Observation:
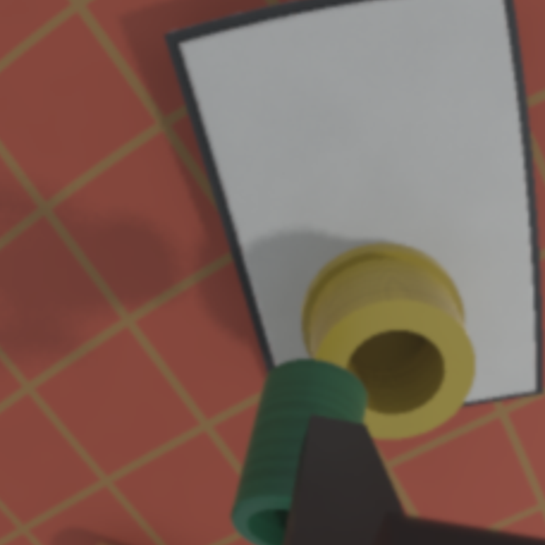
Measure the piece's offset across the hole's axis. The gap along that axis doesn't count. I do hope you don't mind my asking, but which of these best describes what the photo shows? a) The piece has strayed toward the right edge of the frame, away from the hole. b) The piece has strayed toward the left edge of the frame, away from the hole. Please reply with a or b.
b
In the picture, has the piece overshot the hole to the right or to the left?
It has overshot to the left.
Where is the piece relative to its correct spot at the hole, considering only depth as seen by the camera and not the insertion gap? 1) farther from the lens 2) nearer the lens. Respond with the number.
2
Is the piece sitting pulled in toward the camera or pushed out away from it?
Pulled in toward the camera, 6 mm.
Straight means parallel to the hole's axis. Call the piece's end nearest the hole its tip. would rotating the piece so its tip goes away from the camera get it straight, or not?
yes
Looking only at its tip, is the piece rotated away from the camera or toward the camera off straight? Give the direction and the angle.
Toward the camera, 14°
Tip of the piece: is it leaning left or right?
Right.
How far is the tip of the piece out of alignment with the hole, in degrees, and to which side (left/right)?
13 degrees, right
